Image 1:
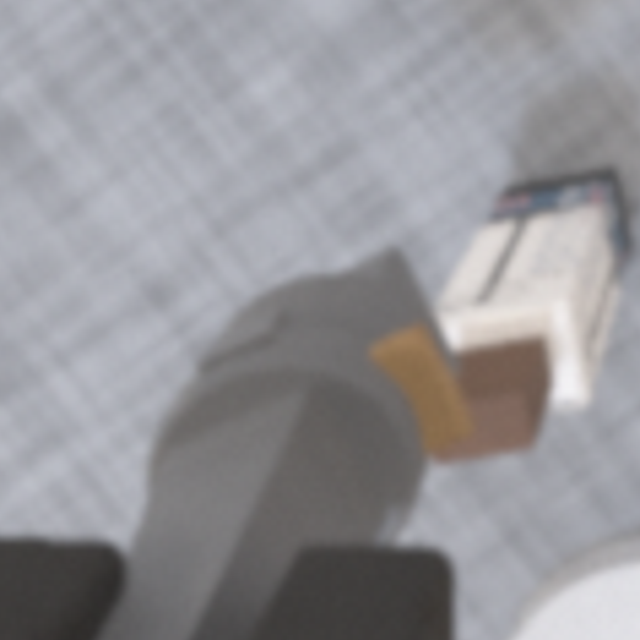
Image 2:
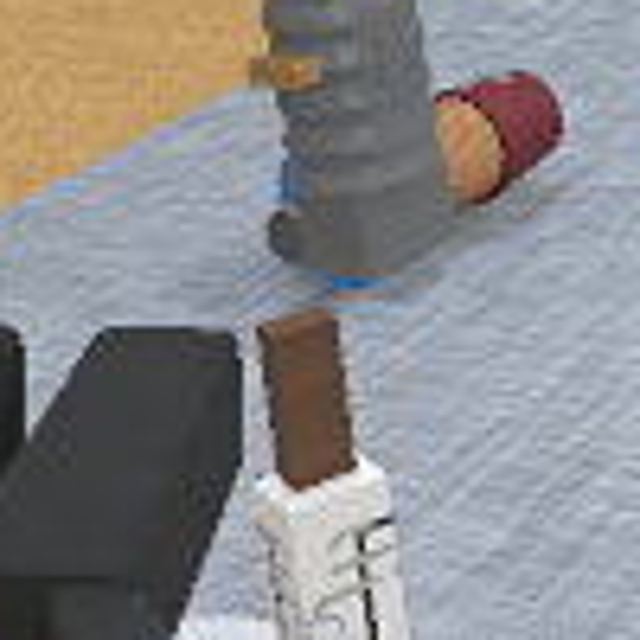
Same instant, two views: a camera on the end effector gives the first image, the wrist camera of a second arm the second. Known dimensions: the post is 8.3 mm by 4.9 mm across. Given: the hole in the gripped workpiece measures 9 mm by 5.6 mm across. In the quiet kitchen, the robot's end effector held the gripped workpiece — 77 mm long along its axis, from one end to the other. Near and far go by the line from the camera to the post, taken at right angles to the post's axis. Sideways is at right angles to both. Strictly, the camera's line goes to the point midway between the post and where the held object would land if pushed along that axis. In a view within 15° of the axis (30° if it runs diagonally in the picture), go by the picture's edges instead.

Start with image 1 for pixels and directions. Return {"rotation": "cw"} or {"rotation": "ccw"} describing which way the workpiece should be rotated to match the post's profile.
{"rotation": "cw"}
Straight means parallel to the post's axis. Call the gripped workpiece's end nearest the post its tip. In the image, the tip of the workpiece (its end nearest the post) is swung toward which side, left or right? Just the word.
left
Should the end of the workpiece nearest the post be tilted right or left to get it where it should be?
right
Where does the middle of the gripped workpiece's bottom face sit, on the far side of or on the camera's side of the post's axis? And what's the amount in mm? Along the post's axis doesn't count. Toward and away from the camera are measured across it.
camera's side, 4.0 mm
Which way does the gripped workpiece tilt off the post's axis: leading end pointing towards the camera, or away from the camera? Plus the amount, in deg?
towards, 1.3 degrees
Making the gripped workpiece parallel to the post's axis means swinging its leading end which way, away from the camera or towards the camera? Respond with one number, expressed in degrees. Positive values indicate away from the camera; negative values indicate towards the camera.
1.3
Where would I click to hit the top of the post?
(479, 429)
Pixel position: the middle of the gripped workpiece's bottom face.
(348, 344)
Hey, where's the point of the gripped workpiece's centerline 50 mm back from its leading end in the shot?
(225, 591)
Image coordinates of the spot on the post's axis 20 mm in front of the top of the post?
(447, 504)
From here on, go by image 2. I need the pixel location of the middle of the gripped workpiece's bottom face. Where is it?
(383, 253)
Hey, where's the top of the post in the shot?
(296, 320)
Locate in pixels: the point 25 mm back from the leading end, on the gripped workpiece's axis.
(347, 44)
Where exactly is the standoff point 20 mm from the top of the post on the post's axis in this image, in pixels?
(273, 162)
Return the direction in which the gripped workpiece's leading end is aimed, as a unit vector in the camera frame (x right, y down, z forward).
[0.14, 0.95, 0.27]
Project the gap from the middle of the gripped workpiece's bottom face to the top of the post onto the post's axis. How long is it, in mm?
9.7 mm
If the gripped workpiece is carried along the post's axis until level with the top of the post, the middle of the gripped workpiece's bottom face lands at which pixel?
(393, 330)
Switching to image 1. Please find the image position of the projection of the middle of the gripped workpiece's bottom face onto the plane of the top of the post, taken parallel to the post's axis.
(368, 315)
